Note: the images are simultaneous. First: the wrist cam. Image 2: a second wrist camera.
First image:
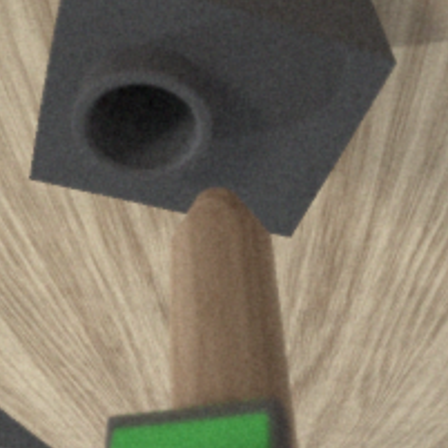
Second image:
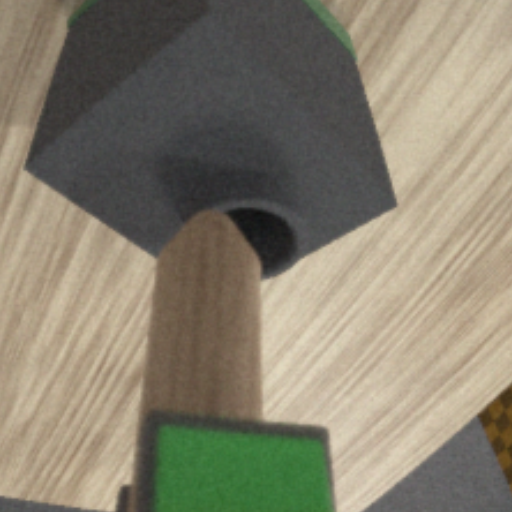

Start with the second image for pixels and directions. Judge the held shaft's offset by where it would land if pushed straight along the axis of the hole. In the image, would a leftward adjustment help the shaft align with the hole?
No
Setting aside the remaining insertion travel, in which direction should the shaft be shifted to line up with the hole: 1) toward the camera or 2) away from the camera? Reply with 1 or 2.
2
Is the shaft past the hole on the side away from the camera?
No
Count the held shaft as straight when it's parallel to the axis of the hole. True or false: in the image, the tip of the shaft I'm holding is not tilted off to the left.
True
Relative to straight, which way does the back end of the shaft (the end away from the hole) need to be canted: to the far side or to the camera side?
Far side
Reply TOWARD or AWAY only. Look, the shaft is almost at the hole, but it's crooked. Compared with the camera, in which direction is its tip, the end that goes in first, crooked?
AWAY
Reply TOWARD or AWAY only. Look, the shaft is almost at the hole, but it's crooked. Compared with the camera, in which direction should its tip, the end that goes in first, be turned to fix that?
TOWARD
